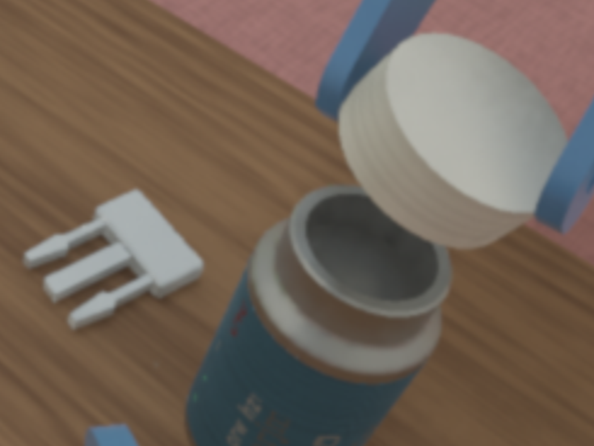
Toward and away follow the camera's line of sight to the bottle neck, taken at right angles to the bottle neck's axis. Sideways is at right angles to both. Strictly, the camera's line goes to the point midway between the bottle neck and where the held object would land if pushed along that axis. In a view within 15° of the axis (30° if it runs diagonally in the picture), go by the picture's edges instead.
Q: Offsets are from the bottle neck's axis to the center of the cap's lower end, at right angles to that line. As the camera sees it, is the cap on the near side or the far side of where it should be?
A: the far side

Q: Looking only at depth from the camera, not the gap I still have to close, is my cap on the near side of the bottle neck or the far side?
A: It's on the far side.

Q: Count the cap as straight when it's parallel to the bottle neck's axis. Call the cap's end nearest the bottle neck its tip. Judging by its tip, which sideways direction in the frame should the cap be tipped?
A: Right

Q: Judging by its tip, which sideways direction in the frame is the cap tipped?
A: Left
